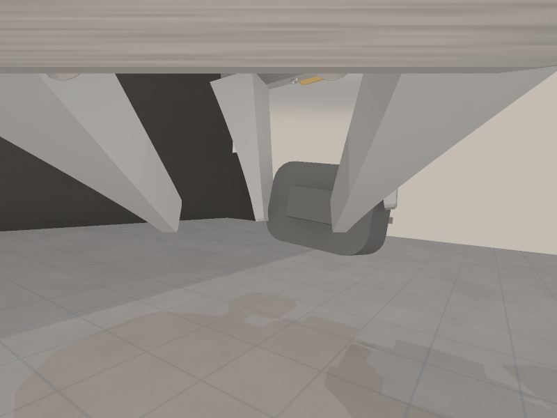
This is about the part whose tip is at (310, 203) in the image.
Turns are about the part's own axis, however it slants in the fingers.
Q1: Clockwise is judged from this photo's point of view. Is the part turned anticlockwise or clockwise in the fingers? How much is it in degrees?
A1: Clockwise, 16.0°
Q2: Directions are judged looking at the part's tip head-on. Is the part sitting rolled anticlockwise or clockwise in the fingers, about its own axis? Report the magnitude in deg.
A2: Clockwise, 16.0°
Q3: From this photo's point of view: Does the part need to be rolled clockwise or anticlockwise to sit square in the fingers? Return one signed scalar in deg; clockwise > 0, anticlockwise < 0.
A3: -16.0
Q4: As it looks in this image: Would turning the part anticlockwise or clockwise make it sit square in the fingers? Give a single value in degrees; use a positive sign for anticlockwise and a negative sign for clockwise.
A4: 16.0
